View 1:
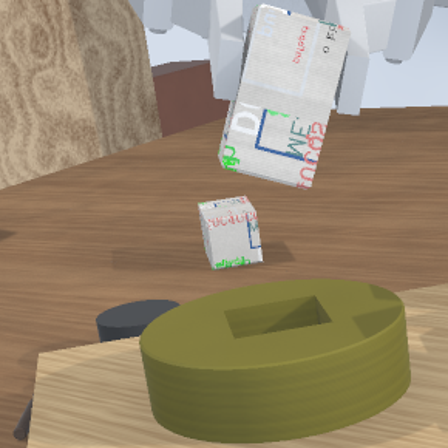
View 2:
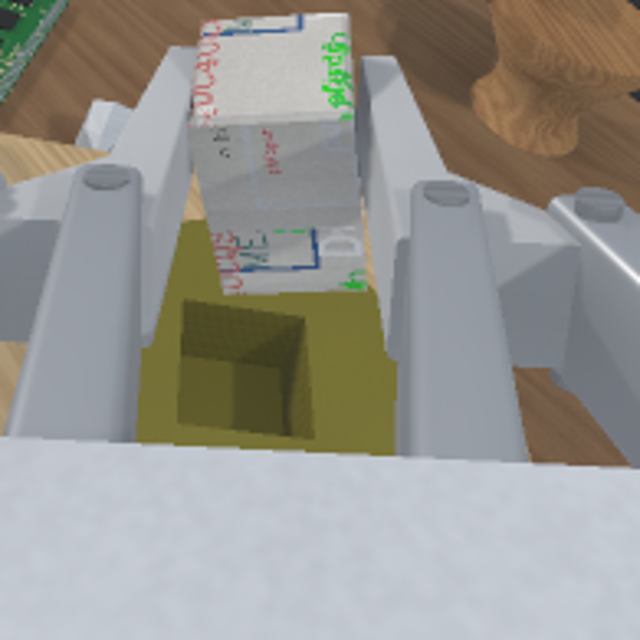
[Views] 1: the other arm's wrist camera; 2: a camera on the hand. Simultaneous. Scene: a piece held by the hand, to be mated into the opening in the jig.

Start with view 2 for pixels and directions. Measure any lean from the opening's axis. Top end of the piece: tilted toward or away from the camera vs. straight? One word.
toward

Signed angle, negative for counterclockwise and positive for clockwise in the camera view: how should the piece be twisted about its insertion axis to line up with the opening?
-4°

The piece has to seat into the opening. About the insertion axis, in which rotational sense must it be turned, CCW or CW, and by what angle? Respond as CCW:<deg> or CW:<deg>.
CCW:4

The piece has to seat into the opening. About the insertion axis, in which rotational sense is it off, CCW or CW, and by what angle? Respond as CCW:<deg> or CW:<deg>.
CW:4

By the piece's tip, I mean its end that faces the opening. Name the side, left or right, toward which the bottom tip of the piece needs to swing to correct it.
left

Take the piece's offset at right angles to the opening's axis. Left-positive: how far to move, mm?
-1.1 mm

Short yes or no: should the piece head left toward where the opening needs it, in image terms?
No

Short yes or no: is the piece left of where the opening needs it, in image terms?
Yes
